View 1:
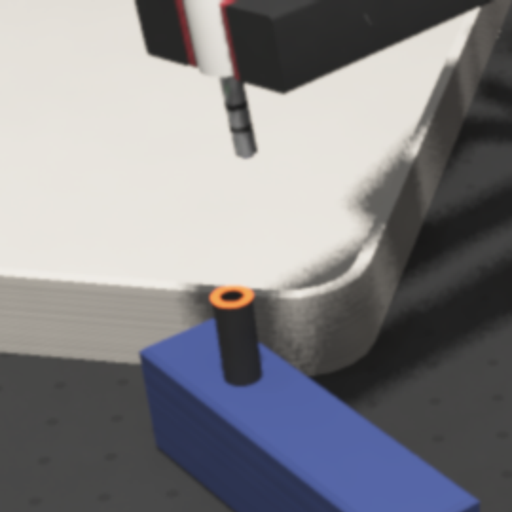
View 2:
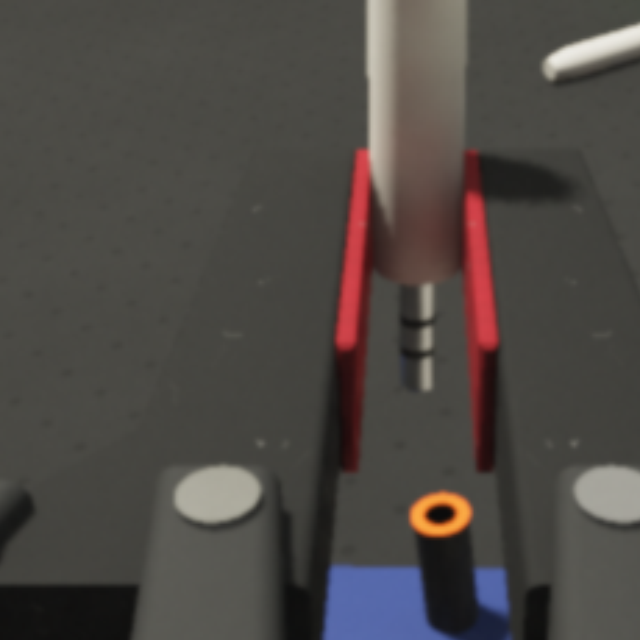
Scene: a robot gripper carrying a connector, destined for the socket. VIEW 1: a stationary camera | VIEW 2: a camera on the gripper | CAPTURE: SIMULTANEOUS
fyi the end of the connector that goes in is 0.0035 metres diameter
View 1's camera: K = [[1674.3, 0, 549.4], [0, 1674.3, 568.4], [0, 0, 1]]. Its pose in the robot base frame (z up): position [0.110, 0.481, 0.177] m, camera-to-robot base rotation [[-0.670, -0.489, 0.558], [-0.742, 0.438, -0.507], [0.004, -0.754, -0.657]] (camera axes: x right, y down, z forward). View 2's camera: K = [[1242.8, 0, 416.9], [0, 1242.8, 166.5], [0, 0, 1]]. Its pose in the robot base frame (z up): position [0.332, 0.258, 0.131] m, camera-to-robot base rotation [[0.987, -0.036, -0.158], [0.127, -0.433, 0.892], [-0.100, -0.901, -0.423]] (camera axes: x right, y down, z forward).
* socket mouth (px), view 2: (440, 514)
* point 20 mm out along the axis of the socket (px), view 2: (423, 366)
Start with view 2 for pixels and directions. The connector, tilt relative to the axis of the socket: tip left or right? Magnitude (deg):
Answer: left, 6 deg
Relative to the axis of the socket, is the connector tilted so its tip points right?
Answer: no
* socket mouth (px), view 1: (231, 296)
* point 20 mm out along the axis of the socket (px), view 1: (215, 180)
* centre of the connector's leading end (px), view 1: (247, 155)
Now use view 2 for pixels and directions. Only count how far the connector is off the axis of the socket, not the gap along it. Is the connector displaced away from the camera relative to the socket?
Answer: No
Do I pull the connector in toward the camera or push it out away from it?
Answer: Push it out away from the camera, 6.1 mm.
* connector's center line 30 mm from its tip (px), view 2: (417, 107)
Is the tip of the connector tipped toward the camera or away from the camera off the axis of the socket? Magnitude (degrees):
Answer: toward, 1 deg
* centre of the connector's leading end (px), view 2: (417, 385)
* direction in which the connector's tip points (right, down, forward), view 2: [0.00, 0.91, 0.41]
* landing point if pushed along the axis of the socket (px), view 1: (263, 281)
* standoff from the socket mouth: 21.9 mm
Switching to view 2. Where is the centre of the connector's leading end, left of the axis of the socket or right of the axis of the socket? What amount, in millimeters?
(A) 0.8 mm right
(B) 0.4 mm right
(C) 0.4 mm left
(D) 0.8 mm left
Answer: D
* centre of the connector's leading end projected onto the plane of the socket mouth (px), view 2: (437, 553)
